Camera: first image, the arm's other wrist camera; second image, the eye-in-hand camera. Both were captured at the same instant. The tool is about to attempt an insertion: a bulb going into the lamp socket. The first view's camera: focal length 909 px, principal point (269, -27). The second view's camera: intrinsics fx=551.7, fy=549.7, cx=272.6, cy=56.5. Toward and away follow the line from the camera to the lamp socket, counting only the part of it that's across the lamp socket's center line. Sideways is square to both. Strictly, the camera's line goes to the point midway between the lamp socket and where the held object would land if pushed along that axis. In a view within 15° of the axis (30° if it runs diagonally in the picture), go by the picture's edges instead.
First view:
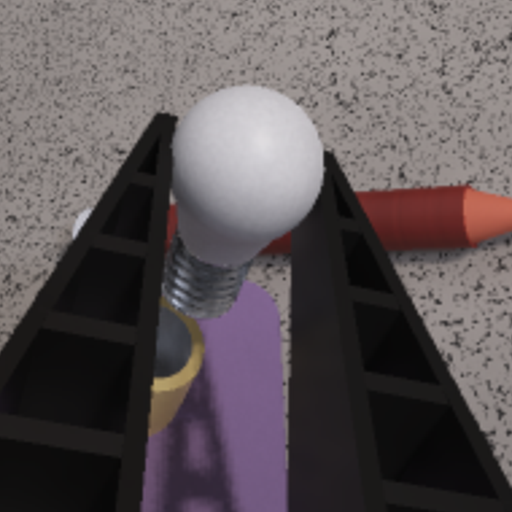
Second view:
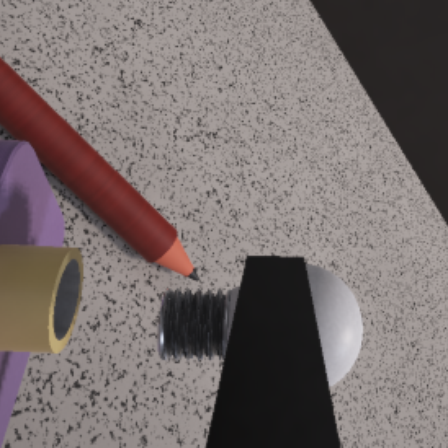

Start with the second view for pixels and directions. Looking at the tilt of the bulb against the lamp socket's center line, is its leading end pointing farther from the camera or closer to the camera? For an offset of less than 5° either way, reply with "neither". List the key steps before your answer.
If it were straight, the bulb would be seen about 82° from end-on
It's seen about 80° from end-on
Its rear end leans 82 - 80 = 2° closer to the camera, so its leading end points farther from the camera
So: neither
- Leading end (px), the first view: (197, 286)
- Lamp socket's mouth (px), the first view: (151, 339)
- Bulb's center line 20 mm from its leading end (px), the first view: (235, 190)
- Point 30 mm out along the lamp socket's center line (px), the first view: (211, 211)
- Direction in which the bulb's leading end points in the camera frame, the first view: [-0.29, 0.82, 0.49]
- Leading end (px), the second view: (164, 323)
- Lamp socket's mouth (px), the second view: (67, 298)
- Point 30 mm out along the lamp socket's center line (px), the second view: (235, 306)
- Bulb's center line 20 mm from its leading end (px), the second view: (275, 324)
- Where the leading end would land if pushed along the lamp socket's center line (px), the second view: (65, 318)
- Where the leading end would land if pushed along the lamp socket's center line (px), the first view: (163, 357)
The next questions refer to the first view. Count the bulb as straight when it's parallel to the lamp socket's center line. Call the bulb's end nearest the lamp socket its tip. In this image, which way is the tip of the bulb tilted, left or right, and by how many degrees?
Right, 3 degrees
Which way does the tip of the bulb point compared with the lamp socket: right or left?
Right
